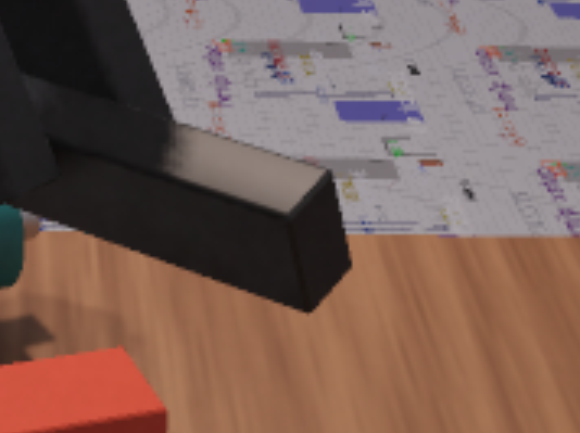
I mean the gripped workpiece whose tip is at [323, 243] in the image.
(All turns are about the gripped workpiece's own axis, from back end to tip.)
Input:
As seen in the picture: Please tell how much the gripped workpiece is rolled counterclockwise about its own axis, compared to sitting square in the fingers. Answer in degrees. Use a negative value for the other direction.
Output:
+20
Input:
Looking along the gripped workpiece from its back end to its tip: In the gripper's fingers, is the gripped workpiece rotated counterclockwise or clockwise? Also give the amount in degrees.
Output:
Clockwise, 20°
